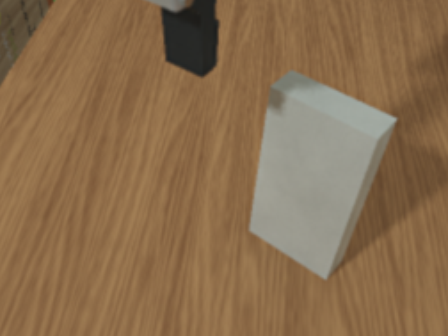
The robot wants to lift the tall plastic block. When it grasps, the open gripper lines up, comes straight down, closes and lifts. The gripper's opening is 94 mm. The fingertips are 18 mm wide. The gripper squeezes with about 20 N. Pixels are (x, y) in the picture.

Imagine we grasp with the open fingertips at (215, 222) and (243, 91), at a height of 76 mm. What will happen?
The fingers miss it, and close on air.
